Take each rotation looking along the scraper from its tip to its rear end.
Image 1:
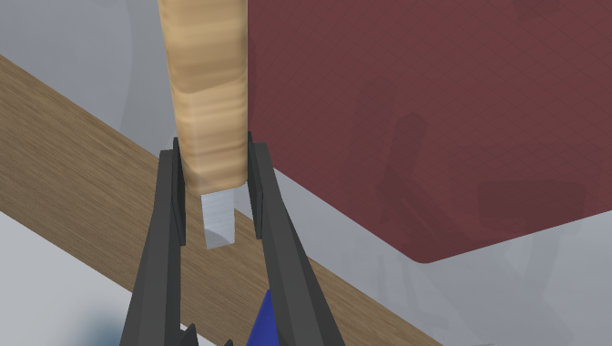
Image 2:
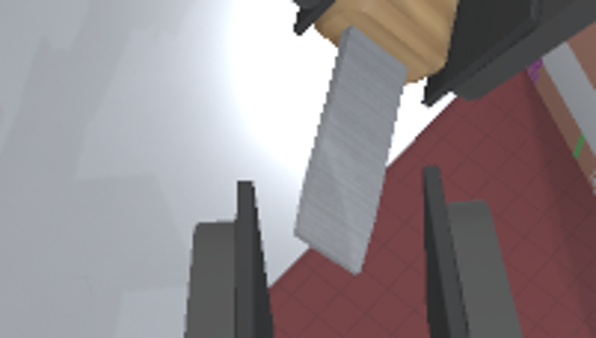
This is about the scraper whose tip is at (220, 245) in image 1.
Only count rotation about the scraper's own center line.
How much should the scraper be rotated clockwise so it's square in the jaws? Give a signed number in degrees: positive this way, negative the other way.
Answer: -11

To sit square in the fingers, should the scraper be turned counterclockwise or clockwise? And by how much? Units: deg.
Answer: 11 degrees counterclockwise
